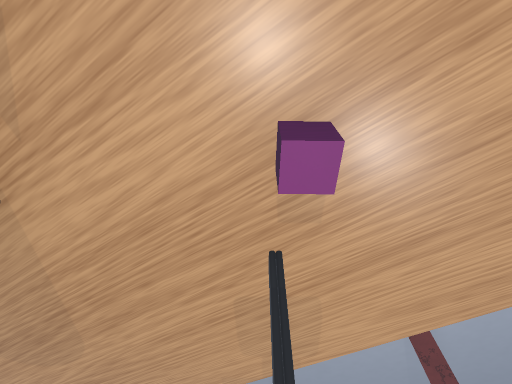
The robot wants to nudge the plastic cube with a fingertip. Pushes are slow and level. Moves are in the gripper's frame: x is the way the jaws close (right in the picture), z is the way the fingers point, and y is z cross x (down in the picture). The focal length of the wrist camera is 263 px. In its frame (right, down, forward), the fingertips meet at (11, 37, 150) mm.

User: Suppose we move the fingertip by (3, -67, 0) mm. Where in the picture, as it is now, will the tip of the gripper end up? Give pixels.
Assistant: (288, 148)

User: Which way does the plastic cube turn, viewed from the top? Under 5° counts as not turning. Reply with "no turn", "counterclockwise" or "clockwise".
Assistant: clockwise
